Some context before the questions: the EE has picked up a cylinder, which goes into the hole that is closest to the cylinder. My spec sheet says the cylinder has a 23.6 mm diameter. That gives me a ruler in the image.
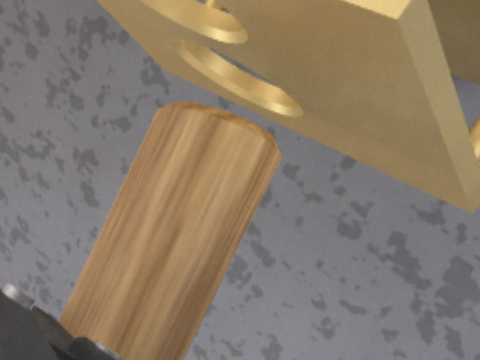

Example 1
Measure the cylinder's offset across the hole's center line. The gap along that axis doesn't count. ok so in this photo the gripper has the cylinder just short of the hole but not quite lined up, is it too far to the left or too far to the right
too far to the right

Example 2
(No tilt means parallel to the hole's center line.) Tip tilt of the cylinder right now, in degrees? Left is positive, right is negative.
+9°

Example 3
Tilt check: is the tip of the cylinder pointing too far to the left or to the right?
left

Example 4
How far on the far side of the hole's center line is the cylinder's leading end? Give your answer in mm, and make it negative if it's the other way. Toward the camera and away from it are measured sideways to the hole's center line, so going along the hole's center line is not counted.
-10.7

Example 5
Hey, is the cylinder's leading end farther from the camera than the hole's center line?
No

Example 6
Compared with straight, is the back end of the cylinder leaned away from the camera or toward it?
Toward the camera

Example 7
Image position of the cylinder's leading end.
x=222, y=124

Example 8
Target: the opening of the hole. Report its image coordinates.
x=235, y=78

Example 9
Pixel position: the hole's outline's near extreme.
x=242, y=66

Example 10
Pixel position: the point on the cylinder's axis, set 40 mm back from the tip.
x=128, y=322

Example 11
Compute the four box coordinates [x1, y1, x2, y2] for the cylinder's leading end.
[171, 101, 275, 146]

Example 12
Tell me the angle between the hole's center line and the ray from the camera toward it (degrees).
80°

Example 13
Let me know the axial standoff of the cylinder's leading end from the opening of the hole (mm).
9.9 mm

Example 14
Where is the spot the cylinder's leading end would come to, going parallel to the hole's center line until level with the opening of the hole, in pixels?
x=255, y=76
